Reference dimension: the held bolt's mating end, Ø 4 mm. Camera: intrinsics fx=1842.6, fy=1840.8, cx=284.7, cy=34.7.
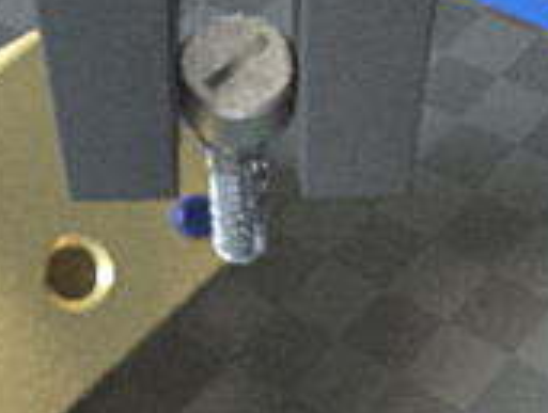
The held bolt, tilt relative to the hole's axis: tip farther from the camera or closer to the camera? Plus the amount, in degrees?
Farther, 21°
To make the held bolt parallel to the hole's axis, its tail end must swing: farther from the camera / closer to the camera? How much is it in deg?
Farther, 21°
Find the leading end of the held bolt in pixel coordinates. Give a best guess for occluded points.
(240, 239)
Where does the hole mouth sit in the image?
(76, 272)
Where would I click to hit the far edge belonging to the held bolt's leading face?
(266, 230)
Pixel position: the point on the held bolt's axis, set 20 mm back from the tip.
(238, 95)
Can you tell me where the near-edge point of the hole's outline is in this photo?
(49, 277)
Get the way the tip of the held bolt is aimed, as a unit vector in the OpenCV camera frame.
[-0.01, 0.55, 0.83]
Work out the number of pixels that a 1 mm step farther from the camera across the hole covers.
10.6
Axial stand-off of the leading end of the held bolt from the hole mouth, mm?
34.2 mm
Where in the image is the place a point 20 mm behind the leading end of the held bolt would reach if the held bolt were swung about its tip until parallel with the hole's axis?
(376, 212)
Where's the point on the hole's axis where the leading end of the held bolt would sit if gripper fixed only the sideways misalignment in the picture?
(241, 239)
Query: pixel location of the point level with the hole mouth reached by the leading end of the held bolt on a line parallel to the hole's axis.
(75, 272)
